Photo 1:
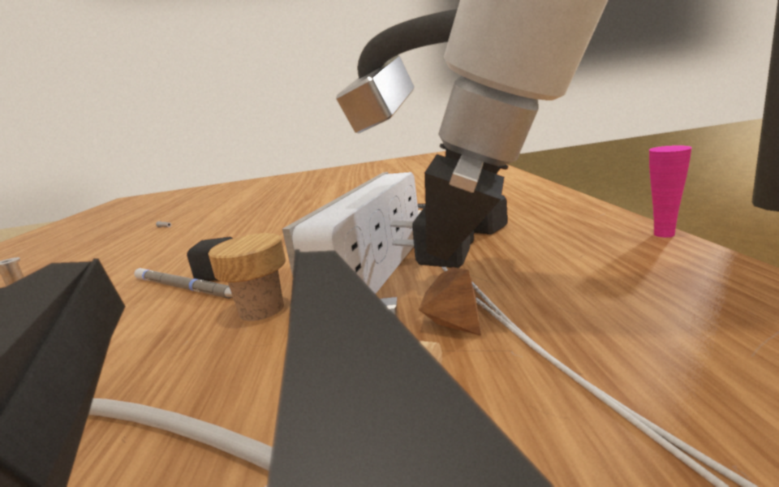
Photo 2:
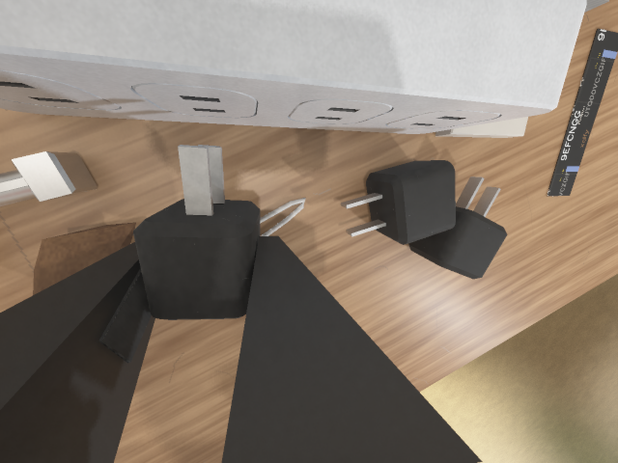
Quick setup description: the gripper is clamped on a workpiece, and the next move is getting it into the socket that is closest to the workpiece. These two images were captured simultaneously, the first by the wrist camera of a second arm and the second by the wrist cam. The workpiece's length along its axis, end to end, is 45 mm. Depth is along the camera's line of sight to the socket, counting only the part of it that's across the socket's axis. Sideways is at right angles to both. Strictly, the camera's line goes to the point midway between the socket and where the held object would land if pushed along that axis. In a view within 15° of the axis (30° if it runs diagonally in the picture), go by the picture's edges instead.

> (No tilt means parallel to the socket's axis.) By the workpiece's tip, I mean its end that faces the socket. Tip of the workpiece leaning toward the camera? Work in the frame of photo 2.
Yes
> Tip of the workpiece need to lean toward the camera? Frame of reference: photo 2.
No
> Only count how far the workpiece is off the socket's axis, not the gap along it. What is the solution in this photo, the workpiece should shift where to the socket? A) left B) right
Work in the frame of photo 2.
B
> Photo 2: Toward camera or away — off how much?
2.3 mm toward the camera.
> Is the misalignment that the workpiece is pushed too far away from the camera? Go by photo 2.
No
